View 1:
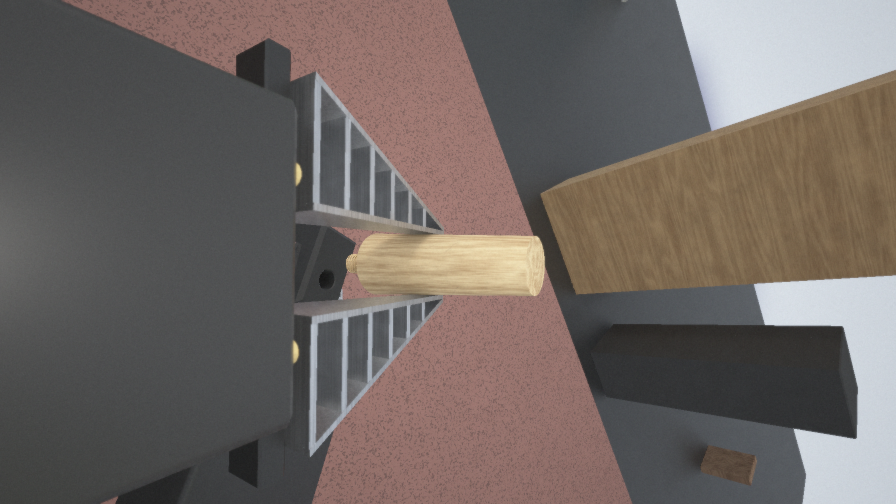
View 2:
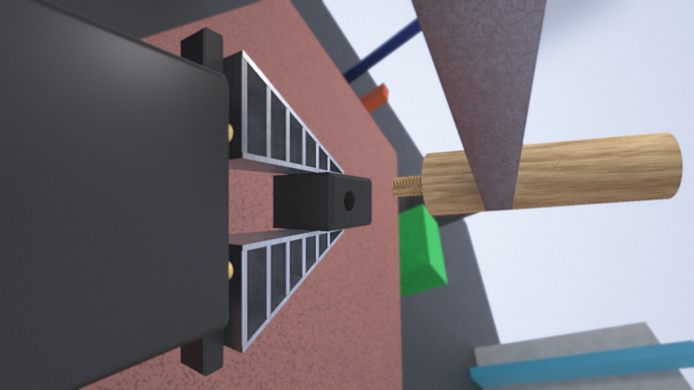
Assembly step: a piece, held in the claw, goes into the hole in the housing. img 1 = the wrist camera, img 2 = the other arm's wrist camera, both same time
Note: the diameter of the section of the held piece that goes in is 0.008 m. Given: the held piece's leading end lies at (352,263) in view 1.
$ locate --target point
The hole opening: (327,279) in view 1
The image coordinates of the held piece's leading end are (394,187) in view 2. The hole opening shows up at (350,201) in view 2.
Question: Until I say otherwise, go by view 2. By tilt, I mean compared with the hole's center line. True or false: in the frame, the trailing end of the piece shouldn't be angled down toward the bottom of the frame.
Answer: False

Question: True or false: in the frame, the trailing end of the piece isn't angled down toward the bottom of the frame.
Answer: True

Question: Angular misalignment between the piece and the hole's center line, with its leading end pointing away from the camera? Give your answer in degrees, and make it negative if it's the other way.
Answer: -1

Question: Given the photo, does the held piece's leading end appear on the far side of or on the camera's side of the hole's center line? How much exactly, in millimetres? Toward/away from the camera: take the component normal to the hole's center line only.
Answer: Far side, 6.3 mm

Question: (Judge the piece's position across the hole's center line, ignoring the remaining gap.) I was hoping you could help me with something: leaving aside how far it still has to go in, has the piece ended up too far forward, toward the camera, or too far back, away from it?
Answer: back
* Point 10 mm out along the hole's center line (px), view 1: (344,281)
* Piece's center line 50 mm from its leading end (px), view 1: (457,264)
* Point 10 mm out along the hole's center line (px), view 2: (371,201)
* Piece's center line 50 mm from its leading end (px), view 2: (544,175)
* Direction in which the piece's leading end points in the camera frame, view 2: [-0.86, 0.05, 0.51]
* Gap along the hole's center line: 17.4 mm
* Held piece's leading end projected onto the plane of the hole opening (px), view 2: (356,188)
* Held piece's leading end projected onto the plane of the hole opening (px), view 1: (322,262)

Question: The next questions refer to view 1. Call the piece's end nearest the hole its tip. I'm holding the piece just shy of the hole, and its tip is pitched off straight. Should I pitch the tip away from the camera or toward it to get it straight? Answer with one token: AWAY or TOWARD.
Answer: TOWARD

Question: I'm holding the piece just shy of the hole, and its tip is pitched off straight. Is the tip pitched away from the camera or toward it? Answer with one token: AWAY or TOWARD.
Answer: AWAY
